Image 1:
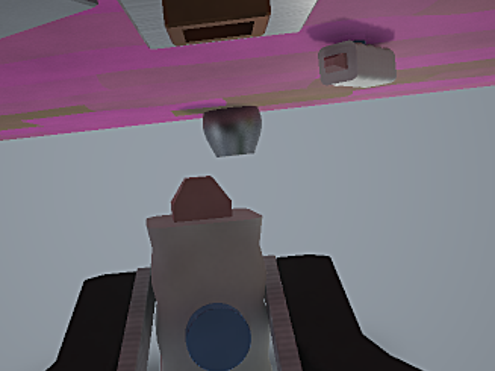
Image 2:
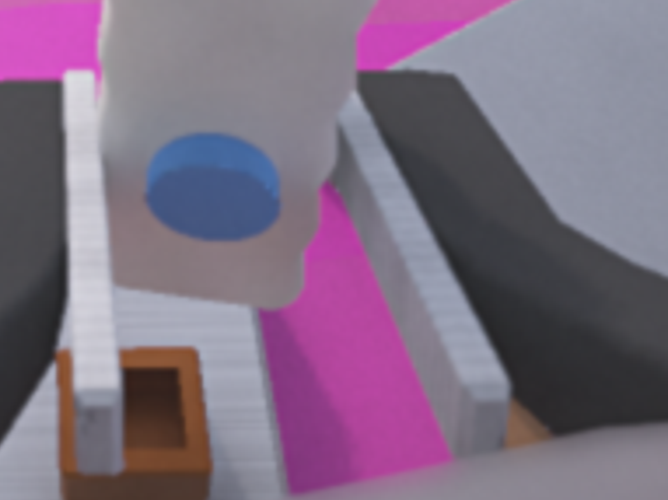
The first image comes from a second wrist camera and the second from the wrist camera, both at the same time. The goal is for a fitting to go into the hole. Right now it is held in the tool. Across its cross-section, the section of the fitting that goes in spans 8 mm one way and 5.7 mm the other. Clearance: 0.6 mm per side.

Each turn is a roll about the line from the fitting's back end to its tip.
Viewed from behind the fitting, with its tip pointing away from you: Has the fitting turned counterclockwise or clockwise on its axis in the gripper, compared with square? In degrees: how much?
9 degrees clockwise
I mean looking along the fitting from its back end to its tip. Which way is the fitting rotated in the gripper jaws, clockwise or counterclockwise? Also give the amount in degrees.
9 degrees clockwise
